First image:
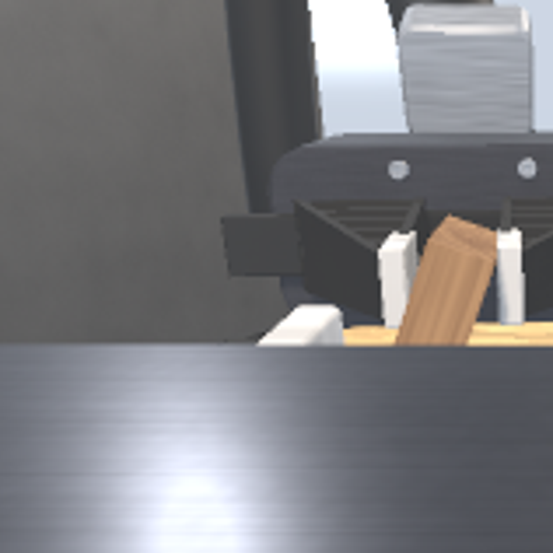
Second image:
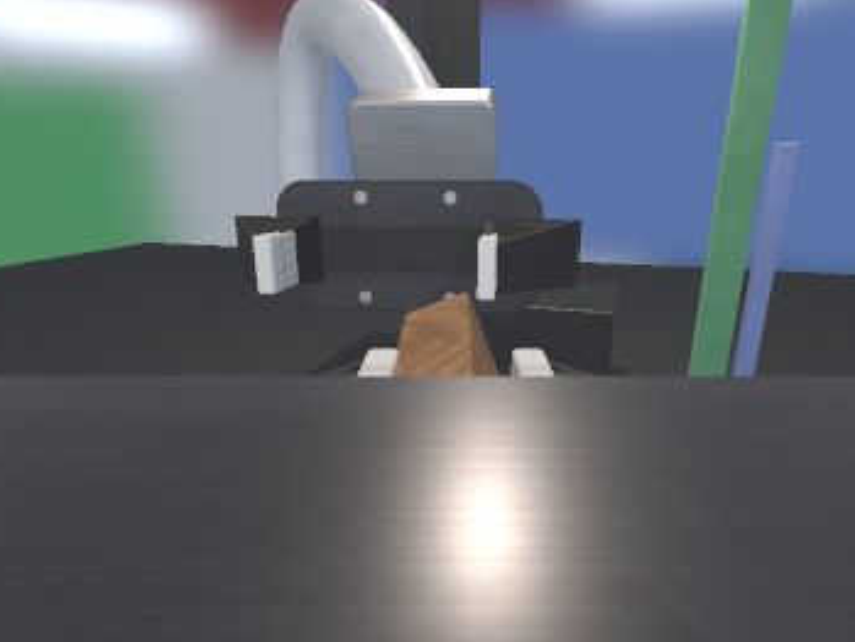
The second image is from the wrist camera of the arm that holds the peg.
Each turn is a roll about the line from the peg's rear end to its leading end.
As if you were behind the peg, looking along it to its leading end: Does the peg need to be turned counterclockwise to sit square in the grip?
No

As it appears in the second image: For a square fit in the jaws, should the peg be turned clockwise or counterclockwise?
Clockwise

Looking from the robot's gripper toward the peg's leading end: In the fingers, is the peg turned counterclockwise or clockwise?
Counterclockwise
